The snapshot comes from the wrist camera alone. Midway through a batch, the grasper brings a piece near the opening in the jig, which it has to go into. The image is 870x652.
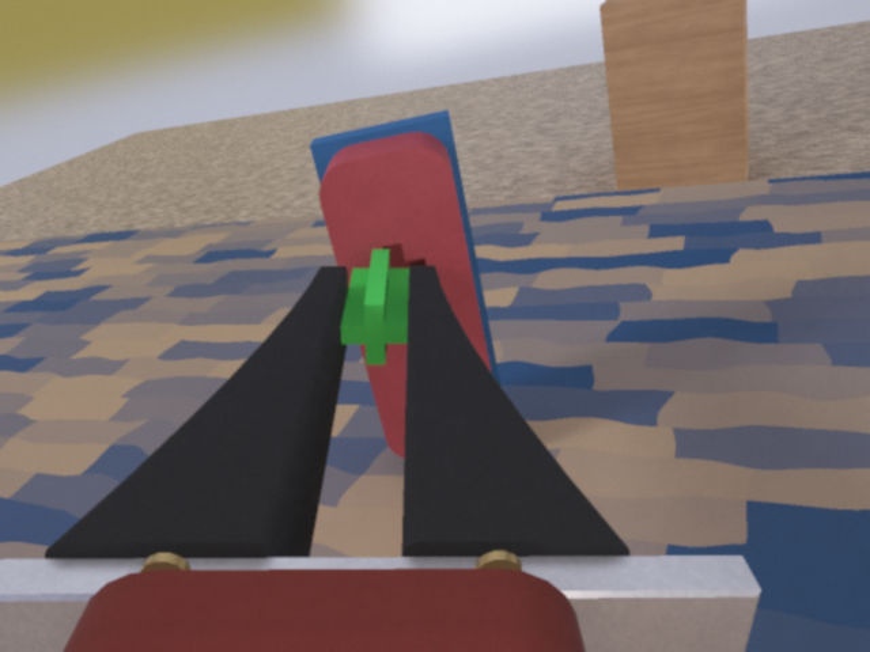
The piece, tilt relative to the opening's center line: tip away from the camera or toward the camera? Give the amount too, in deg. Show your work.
If it were straight, the piece would be seen about 22° from end-on
It's seen about 22° from end-on
Its rear end leans 22 - 22 = 0°
Answer: 0°
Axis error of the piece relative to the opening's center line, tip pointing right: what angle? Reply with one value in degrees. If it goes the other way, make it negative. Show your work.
Tip at x=381, y=275
30 mm back along its center line: x=375, y=329
If it were straight, that would be at x=375, y=329
The difference has a component of 0.4 px left
At about 4.78 px/mm, that's 0.4 / 4.78 = 0.1 mm
Its rear end leans asin(0.1 / 30) = 0° that way
Answer: 0
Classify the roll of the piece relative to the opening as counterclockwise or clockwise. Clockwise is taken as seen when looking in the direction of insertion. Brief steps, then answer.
Across its tip, its midline runs from x=353, y=275 to x=409, y=275
Matched to the opening, that would run from x=354, y=281 to x=409, y=270
So it's rolled about 12° clockwise
Answer: Clockwise
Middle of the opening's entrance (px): x=398, y=271
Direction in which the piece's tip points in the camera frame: [-0.01, -0.43, 0.90]
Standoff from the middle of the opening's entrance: 2.3 mm
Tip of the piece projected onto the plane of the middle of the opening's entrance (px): x=381, y=272
